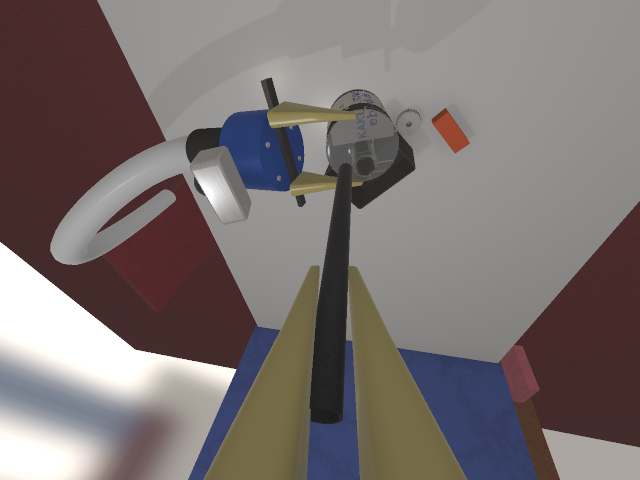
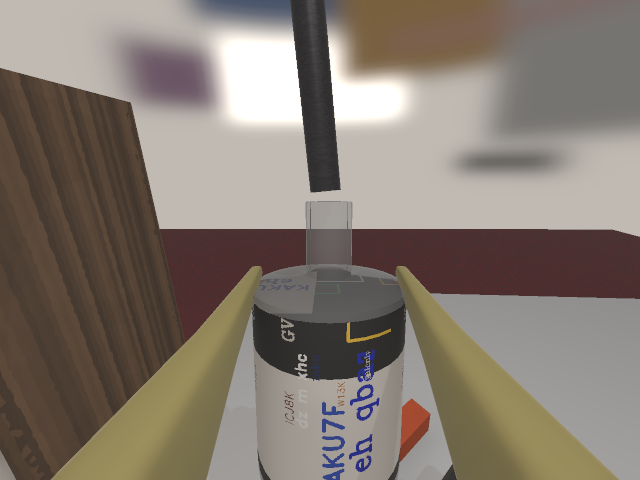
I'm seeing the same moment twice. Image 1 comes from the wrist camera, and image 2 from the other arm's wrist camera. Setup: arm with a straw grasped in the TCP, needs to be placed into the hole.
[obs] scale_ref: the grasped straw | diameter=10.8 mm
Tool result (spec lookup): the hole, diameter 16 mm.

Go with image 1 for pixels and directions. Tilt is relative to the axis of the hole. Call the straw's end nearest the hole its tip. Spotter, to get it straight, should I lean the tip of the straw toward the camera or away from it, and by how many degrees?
Toward the camera, 6°

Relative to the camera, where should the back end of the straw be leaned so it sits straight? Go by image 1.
Away from the camera

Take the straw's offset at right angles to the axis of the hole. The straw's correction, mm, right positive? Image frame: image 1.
16.0 mm

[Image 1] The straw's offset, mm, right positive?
-16.0 mm

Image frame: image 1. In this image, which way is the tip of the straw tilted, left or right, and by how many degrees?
Right, 3 degrees
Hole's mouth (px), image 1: (365, 166)
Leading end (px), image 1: (345, 169)
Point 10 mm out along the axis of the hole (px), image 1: (366, 172)
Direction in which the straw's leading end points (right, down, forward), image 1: [0.10, -0.59, 0.80]
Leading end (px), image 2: (325, 191)
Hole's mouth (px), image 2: (328, 201)
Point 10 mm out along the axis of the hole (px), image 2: (329, 177)
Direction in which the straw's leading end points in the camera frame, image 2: [0.10, 0.98, 0.18]
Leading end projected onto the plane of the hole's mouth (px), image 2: (325, 200)
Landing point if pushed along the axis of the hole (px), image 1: (345, 167)
